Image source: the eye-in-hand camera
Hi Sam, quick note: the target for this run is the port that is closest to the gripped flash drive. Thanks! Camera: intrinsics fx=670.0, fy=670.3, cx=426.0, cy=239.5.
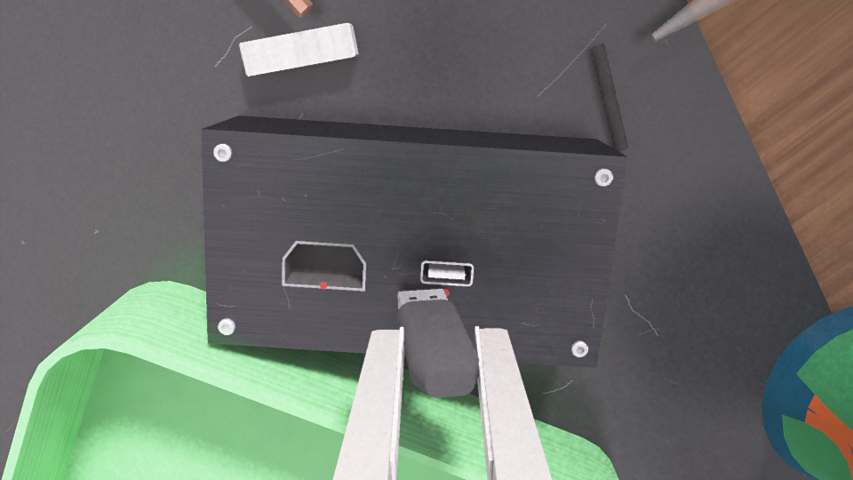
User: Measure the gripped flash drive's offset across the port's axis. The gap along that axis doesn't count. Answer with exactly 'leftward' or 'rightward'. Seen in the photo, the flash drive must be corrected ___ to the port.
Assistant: rightward

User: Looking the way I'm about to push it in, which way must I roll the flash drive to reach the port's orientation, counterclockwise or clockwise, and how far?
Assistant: Clockwise, 5°.

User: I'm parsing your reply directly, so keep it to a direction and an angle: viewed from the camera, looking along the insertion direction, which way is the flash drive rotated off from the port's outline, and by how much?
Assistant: counterclockwise 5°

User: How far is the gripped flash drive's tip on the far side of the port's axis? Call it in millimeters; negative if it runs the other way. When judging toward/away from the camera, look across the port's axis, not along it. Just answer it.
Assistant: 5.8

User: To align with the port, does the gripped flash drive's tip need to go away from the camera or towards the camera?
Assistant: towards

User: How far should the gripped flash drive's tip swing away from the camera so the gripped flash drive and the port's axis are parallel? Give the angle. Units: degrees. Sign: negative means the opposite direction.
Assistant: 0

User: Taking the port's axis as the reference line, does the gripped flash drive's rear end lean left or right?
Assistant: right

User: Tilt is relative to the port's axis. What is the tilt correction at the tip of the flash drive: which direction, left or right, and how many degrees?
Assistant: Right, 8°

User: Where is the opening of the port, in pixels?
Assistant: (447, 273)

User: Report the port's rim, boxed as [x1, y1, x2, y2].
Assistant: [422, 262, 471, 284]

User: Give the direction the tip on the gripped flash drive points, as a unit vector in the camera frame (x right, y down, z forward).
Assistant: [-0.13, -0.28, 0.95]

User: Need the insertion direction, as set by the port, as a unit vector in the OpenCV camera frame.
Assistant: [0.01, -0.28, 0.96]

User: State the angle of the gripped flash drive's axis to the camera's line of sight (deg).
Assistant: 22

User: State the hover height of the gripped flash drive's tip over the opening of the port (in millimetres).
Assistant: 2.7

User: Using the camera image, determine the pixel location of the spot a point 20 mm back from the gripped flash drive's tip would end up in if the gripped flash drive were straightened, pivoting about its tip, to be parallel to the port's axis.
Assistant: (418, 328)

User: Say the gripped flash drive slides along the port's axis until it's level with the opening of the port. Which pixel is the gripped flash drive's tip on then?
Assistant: (420, 294)
